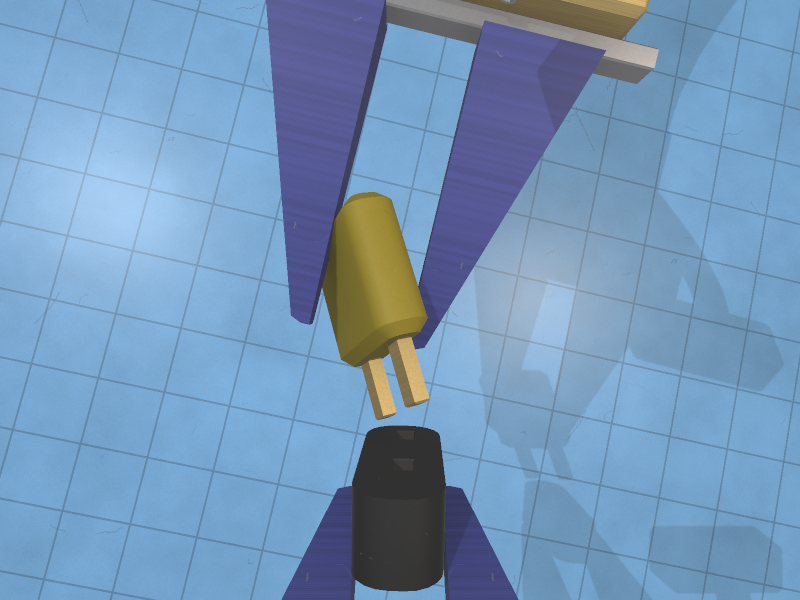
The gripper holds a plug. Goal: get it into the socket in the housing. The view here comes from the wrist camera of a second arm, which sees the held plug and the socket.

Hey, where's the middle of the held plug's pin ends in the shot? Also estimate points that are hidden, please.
[401, 411]

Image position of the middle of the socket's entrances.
[404, 448]

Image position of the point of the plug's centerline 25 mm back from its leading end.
[375, 320]

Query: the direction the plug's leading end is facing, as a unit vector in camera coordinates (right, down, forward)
[0.27, 0.93, -0.23]

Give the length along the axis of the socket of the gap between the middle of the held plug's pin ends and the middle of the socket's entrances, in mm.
7.5

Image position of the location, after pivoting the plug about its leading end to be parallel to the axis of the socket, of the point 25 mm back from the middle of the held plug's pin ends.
[403, 315]

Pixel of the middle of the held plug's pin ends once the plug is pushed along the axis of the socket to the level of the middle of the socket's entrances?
[400, 439]

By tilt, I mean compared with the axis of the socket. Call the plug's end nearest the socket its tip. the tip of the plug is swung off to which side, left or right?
right

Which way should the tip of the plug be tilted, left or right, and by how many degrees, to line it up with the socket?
Left, 17 degrees

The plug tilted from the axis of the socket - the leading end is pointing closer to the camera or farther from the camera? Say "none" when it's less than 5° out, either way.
closer

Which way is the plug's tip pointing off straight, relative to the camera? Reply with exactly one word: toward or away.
toward

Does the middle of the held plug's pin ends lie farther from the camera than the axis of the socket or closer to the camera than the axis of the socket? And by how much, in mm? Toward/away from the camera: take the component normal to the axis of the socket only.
6.6 mm farther

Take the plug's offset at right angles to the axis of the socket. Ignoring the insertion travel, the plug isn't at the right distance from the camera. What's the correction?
Bring it closer to the camera.

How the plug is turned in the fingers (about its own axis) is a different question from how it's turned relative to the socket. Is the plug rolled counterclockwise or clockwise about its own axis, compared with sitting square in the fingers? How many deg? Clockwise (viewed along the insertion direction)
18° counterclockwise

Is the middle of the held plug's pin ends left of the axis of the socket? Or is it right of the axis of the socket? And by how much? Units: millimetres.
1.0 mm left

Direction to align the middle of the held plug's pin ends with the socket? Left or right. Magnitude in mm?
1.0 mm right

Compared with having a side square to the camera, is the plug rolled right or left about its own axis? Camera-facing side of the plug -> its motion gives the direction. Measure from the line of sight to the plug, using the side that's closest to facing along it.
right

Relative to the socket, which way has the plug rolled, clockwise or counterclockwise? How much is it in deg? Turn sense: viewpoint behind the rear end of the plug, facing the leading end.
26° counterclockwise

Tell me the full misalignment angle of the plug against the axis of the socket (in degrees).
25
